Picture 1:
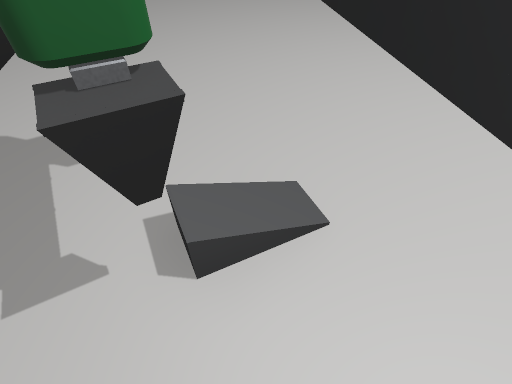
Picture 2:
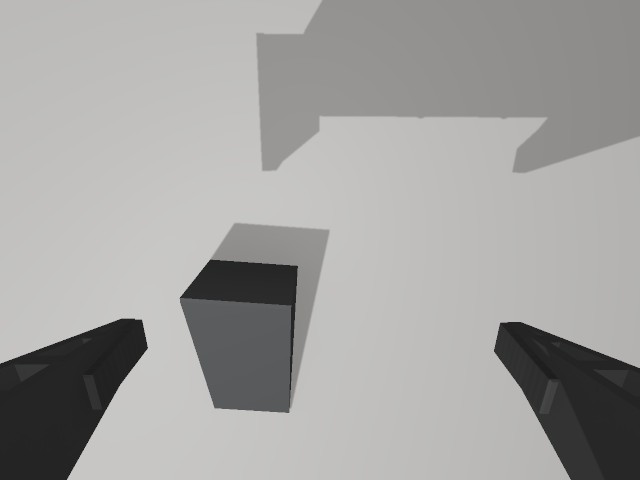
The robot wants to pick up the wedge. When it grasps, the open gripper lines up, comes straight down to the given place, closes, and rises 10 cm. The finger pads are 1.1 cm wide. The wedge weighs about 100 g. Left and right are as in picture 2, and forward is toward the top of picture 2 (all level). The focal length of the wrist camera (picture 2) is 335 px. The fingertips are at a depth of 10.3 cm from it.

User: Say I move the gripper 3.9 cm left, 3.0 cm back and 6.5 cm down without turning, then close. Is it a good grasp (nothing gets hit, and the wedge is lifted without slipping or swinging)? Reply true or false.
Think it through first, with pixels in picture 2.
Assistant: Open fingertips: (144, 306) and (350, 308)
Their height above the table: 1.6 cm
Way in: clear.
The fingers overlap it by 2.2 cm from their tips.
Width at the pads: 4.8 cm
Once gripped, the pads press on it head-on.
Weight: about 100 g
Center of mass: (248, 334), 1.8 cm horizontally from the middle of where it's gripped
The pads can hold that.
Answer: true

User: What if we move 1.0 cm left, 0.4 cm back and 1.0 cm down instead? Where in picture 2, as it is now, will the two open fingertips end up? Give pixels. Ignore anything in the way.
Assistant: (133, 325) and (451, 328)

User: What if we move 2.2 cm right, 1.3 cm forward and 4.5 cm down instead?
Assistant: (245, 243) and (502, 245)

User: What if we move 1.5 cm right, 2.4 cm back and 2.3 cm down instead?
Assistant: (222, 349) and (495, 352)
